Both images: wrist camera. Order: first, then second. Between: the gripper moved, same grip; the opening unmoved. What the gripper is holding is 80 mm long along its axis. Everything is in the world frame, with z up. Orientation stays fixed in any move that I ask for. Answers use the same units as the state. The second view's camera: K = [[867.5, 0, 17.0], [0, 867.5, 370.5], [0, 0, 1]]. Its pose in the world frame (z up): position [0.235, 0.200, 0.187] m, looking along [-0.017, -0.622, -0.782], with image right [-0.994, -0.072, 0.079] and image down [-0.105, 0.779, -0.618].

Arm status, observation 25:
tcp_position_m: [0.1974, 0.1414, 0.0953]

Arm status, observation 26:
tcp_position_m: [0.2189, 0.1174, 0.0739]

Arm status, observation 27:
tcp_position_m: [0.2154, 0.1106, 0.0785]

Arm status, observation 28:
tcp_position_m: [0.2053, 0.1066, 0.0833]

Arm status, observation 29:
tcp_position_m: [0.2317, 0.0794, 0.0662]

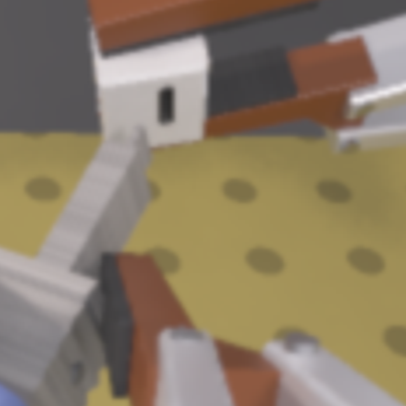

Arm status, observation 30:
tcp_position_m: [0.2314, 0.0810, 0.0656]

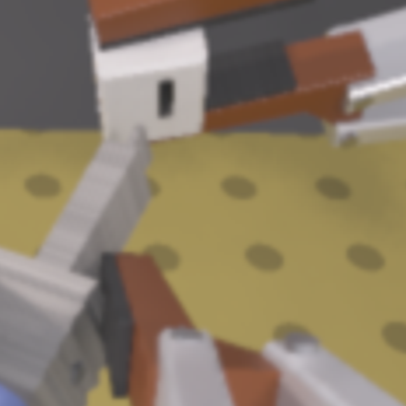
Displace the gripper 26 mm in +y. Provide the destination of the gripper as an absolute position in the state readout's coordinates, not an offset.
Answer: [0.2314, 0.1070, 0.0656]
